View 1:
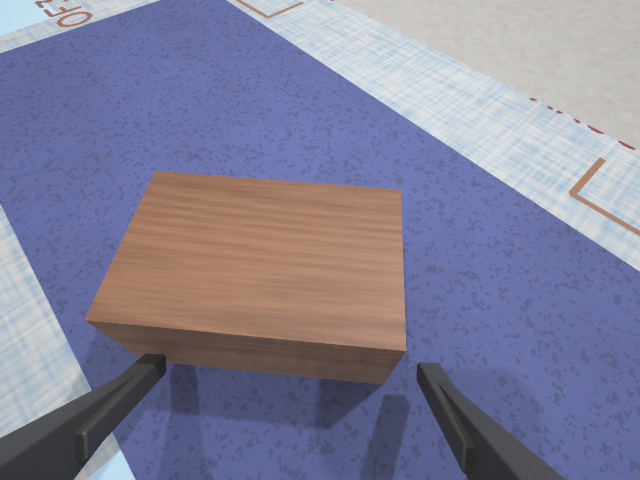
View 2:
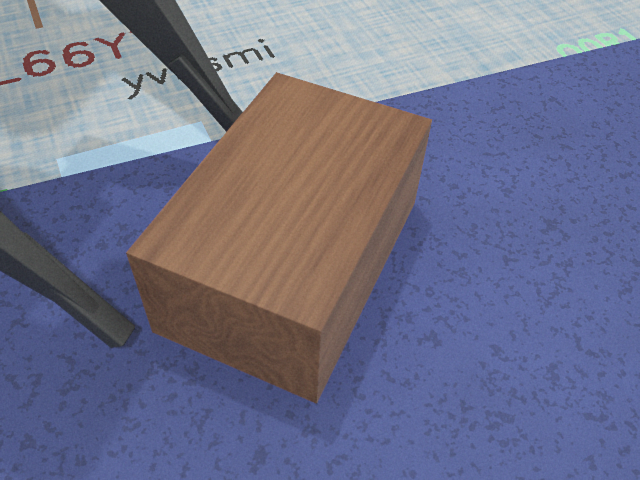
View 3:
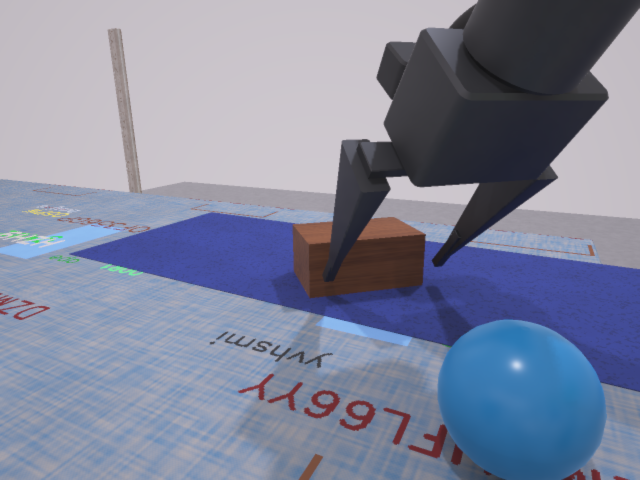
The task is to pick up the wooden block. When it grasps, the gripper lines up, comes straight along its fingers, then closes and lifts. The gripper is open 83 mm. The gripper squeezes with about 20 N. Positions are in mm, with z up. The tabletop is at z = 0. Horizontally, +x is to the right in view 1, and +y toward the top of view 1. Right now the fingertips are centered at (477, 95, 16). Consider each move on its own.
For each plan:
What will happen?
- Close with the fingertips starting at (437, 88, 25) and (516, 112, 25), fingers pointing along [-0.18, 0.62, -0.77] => It slips out as the fingers close.
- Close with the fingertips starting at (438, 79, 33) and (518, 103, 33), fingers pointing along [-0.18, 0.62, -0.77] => It slips out as the fingers close.
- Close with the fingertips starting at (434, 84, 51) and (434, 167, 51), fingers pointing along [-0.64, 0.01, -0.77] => The fingers miss it, and close on air.
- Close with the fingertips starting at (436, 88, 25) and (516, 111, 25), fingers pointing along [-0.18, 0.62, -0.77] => It slips out as the fingers close.
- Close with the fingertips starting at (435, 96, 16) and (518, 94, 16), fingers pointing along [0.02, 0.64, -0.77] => It slips out as the fingers close.
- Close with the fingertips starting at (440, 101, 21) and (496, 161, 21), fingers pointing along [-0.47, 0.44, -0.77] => A finger hits the wooden block on the way in.
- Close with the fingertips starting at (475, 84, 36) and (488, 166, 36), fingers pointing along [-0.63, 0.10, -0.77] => It's held firmly, and lifts cleanly.
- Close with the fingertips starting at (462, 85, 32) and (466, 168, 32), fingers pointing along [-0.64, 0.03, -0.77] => It's held firmly, and lifts cleanly.
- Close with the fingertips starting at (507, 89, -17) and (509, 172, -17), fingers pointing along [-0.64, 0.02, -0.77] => A finger hits the table on the way in.
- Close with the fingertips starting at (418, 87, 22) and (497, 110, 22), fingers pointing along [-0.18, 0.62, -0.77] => A finger hits the wooden block on the way in.
